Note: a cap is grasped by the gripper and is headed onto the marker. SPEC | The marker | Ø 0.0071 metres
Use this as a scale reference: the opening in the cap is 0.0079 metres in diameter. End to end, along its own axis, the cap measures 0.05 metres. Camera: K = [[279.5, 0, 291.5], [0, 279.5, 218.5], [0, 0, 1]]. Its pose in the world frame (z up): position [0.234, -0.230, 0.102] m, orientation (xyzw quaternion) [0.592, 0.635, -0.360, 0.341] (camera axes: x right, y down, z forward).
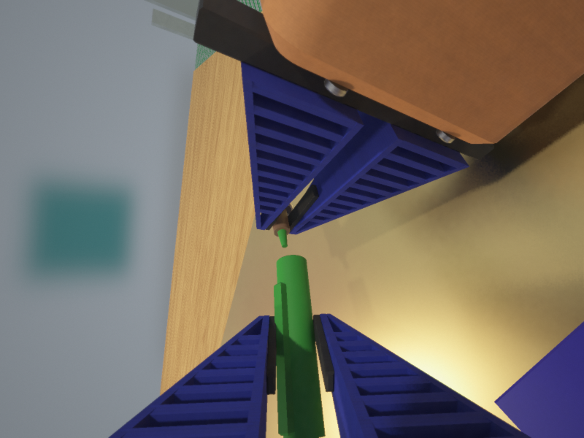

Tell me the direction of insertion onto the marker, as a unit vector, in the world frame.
[-0.74, -0.66, -0.13]
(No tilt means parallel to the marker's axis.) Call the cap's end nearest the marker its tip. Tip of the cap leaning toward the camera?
Yes
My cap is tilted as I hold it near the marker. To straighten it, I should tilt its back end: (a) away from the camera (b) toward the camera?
b
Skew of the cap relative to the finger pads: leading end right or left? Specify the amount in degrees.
2 degrees left
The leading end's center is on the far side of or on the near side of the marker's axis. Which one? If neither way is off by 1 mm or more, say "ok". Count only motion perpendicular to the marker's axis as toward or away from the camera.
ok
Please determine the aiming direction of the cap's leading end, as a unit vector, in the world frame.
[-0.81, -0.56, -0.19]
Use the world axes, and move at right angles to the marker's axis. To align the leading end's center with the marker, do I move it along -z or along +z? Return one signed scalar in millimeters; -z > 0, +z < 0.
-0.9
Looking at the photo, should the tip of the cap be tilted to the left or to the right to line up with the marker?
To the left.
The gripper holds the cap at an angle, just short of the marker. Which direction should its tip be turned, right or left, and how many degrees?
Left, 6 degrees
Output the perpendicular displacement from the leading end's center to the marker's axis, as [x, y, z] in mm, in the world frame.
[0.6, -0.9, 0.9]
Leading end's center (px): [291, 261]
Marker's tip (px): [284, 246]
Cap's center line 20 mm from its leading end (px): [295, 318]
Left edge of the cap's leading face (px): [276, 263]
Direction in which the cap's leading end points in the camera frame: [-0.07, -0.82, 0.57]
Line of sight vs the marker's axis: 56 degrees
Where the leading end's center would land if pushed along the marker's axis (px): [288, 244]
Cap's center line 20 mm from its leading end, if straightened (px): [302, 316]
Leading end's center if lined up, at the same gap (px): [287, 262]
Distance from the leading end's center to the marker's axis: 1.4 mm
